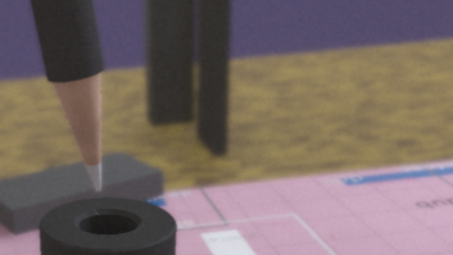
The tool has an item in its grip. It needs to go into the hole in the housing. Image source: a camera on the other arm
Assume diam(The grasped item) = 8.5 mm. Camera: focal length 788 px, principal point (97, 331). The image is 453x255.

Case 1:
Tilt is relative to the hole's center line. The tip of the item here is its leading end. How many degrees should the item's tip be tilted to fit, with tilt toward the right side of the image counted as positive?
-10°
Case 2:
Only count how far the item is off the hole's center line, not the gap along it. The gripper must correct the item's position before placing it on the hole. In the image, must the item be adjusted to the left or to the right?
To the right
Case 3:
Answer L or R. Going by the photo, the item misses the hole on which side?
L
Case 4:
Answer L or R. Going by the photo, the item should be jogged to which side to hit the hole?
R
